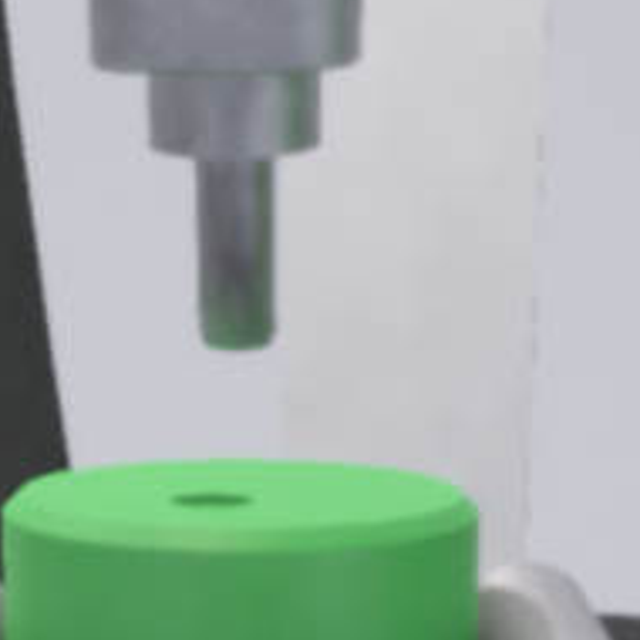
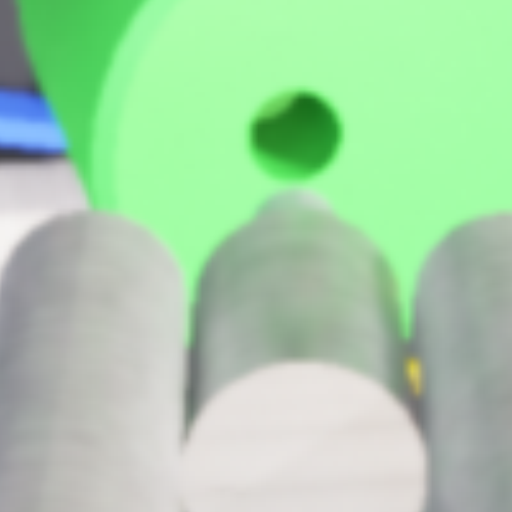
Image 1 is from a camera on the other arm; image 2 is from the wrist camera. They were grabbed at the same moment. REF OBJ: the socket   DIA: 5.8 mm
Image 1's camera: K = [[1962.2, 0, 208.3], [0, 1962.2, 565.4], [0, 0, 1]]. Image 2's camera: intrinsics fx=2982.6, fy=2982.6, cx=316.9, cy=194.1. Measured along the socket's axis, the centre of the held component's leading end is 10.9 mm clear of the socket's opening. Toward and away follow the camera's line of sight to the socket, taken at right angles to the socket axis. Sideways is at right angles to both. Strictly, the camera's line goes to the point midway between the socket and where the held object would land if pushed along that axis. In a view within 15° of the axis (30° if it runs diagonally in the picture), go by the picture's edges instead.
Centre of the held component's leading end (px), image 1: [237, 343]
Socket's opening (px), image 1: [212, 500]
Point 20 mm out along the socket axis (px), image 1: [212, 203]
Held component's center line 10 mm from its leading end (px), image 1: [235, 192]
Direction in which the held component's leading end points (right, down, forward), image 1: [0.02, 0.93, 0.37]
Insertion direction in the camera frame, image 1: [0.00, 0.98, 0.20]
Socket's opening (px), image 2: [295, 136]
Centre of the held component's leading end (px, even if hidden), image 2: [293, 227]
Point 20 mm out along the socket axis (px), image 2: [367, 247]
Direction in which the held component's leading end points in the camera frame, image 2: [-0.02, -0.31, 0.95]
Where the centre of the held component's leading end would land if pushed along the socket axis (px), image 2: [258, 168]
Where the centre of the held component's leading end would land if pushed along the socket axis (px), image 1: [237, 506]
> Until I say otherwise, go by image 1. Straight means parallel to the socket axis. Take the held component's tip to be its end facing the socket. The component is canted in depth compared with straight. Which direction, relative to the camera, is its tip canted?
Away from the camera
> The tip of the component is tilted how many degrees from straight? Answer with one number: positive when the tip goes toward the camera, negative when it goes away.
-10°
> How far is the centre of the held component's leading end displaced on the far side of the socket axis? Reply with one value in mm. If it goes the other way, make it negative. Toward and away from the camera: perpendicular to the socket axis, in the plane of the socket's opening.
-2.3
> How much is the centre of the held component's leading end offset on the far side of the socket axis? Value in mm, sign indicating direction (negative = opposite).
-2.3
